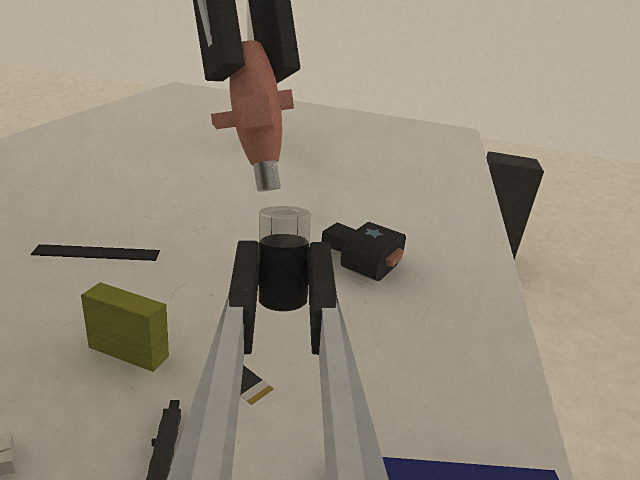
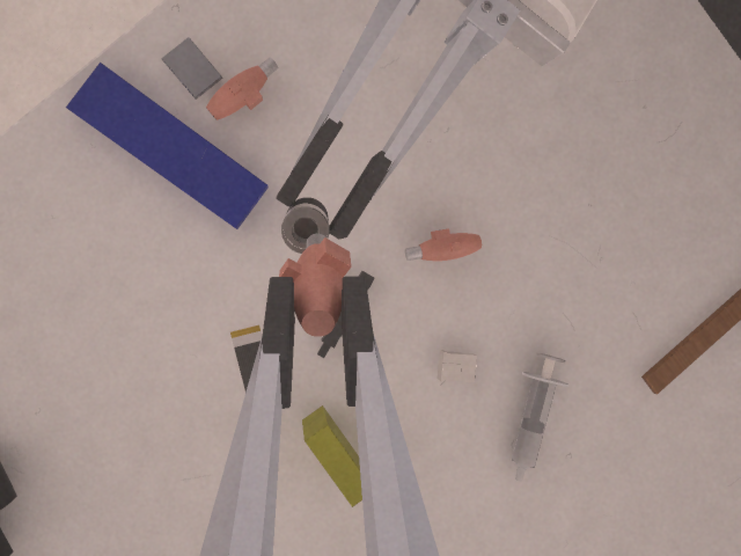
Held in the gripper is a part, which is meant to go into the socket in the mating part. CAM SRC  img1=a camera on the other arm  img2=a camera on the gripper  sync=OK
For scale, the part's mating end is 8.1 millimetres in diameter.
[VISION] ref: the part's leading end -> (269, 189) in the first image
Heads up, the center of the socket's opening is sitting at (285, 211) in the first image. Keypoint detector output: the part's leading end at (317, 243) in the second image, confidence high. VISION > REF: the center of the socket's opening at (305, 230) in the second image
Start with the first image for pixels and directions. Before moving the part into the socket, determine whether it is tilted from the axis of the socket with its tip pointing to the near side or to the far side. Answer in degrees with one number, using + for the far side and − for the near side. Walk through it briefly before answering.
If it were straight, the part would be seen about 79° from end-on
It's seen about 94° from end-on
Its rear end leans 94 - 79 = 15° to the far side, so its tip points to the near side
So: -15

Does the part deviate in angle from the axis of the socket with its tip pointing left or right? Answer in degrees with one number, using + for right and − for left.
10

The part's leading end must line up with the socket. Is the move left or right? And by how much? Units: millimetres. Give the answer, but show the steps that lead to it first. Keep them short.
Tip at (269, 189), socket at (285, 211)
Gap along the axis ≈ 7.3 mm
Pushed straight in, it lands at (268, 210)
Its miss has a component of 16.2 px left
Scale that way ≈ 2.92 px/mm
Offset = 16.2 / 2.92 = 5.5 mm
So: 5.5 mm right
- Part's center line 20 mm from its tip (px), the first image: (260, 131)
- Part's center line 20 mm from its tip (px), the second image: (317, 271)
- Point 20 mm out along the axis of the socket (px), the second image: (303, 240)
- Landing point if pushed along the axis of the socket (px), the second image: (317, 239)

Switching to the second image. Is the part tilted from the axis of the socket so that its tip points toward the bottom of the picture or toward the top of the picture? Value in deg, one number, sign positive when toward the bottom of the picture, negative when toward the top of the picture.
-18

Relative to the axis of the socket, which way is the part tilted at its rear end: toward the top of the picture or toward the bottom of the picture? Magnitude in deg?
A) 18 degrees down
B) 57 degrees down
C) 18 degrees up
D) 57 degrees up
A
